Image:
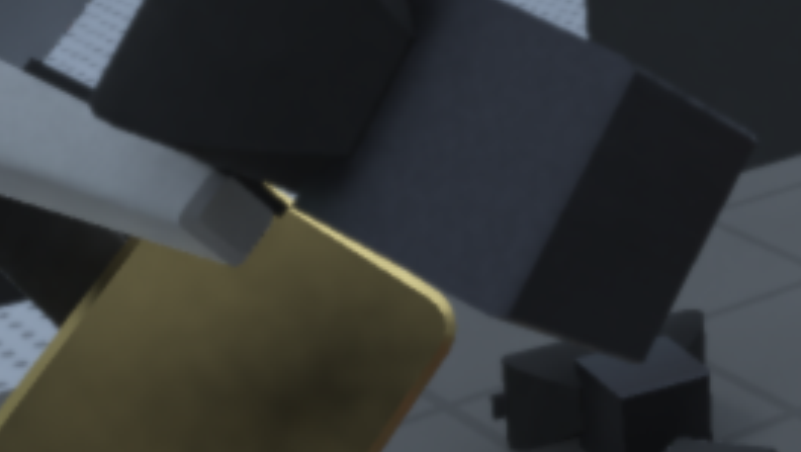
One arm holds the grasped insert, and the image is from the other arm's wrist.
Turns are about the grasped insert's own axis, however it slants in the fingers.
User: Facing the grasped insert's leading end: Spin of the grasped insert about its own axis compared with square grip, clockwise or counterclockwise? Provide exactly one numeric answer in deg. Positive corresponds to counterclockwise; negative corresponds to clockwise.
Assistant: 14
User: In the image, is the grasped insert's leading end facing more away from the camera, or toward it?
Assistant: Toward
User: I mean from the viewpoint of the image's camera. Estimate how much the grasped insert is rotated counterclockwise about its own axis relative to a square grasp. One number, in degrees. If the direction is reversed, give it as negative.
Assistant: 14
